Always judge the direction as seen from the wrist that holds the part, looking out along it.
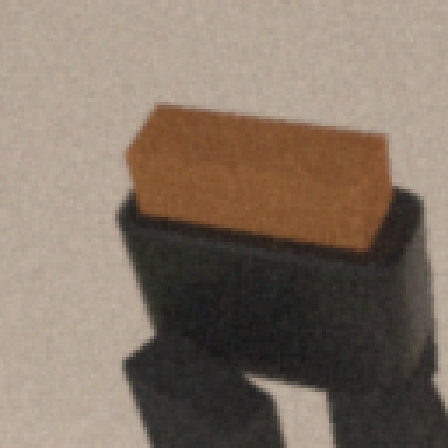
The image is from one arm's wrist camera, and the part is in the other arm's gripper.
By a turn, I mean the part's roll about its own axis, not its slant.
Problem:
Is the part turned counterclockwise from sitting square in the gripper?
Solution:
no

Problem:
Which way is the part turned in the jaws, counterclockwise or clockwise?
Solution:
clockwise
